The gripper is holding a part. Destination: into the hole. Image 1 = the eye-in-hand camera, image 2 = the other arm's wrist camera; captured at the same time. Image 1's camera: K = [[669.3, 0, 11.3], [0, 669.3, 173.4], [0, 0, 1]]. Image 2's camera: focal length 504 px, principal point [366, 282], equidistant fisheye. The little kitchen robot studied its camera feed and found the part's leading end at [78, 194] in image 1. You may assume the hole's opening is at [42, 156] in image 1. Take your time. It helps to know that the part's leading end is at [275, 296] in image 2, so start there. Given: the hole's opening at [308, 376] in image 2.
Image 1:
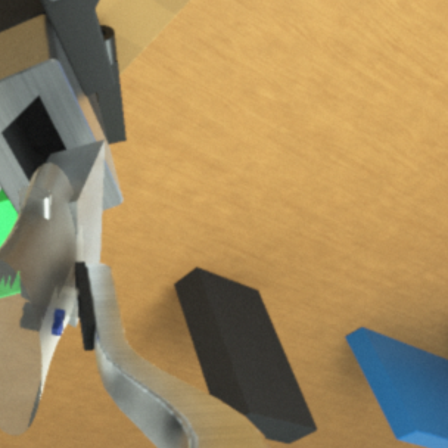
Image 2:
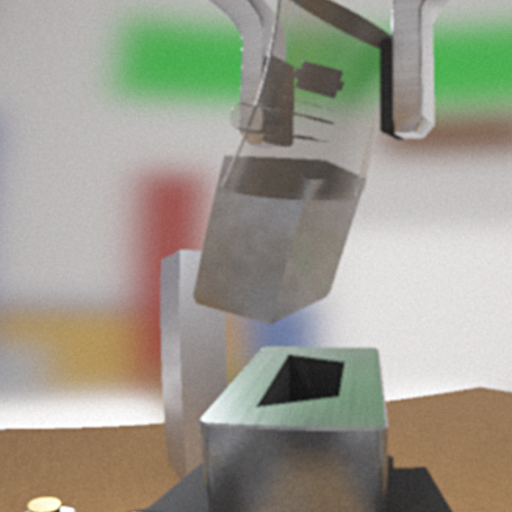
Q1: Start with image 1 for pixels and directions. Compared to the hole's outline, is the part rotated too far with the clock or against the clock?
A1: with
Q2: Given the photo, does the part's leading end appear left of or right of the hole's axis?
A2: Right
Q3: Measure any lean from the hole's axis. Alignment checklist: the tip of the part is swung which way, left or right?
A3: right
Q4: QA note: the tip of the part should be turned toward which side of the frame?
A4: Left
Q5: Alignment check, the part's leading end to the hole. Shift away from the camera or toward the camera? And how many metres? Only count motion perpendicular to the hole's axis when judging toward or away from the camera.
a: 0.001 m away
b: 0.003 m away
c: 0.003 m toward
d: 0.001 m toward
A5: d
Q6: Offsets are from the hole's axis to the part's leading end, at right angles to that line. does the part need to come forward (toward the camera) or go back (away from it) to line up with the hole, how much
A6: forward, 1 mm
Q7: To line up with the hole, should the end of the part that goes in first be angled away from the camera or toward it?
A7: toward
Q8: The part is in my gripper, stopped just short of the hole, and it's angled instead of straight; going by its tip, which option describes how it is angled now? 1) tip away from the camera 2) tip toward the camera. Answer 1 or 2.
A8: 1
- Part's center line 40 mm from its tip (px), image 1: [16, 331]
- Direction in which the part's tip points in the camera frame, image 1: [0.33, -0.53, 0.78]
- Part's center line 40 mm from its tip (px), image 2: [344, 60]
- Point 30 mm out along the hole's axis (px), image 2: [306, 193]
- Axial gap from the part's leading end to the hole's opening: 0.013 m
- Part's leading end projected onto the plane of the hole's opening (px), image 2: [277, 371]
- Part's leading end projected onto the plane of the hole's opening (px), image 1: [71, 157]
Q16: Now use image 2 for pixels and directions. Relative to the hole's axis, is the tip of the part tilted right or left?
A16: Left
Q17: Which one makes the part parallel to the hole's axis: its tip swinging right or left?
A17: Right
